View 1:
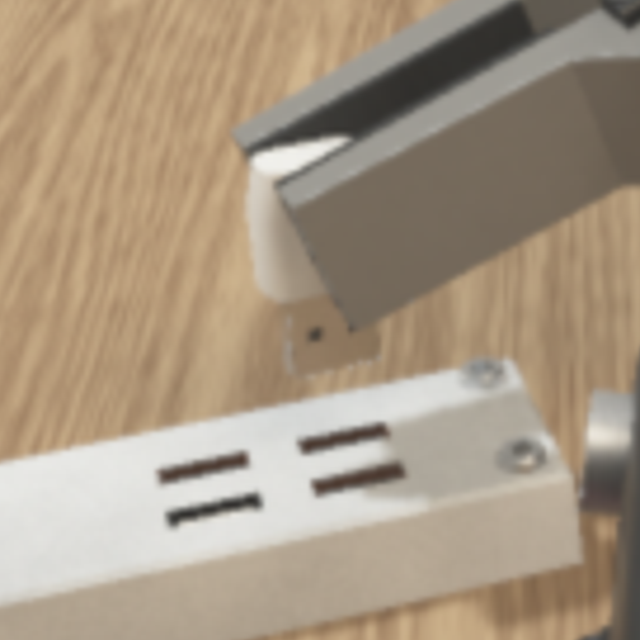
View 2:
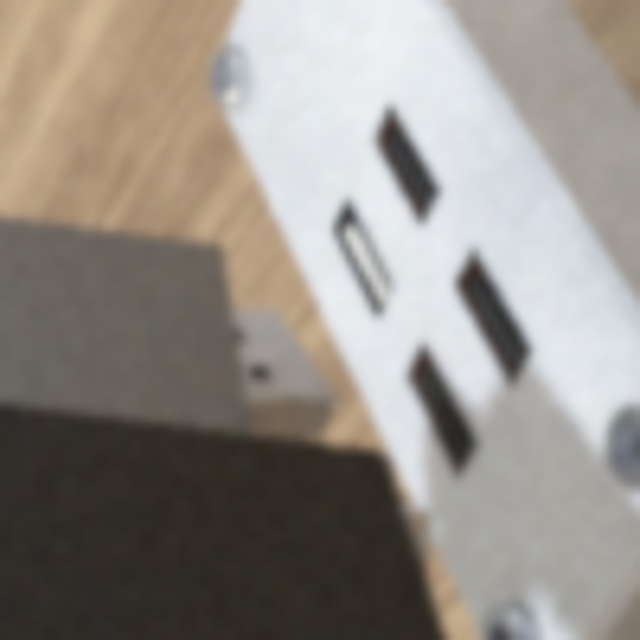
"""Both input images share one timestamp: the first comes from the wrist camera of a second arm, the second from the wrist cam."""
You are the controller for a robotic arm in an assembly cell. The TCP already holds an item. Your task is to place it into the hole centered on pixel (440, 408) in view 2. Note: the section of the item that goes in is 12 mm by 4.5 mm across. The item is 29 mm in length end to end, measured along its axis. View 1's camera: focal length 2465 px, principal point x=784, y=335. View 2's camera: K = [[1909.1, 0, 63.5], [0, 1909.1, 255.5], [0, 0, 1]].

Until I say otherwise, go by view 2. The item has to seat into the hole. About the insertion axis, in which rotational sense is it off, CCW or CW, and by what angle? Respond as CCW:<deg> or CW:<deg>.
CCW:10
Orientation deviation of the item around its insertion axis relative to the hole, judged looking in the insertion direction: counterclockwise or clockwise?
counterclockwise
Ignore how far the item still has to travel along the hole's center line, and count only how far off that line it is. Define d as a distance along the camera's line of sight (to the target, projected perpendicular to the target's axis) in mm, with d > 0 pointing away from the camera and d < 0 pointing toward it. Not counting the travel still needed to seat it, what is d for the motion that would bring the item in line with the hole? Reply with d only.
3.2
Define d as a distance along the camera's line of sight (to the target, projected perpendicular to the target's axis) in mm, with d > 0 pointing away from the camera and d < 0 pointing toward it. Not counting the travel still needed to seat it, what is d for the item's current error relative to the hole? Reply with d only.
-3.2
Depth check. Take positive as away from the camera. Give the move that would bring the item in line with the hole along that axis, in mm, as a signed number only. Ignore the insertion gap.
+3.2
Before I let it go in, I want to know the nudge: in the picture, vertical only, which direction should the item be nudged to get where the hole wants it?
Down
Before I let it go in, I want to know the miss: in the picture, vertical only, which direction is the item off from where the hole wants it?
Up
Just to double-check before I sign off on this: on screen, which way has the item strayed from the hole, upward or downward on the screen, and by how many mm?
Upward, 3.3 mm
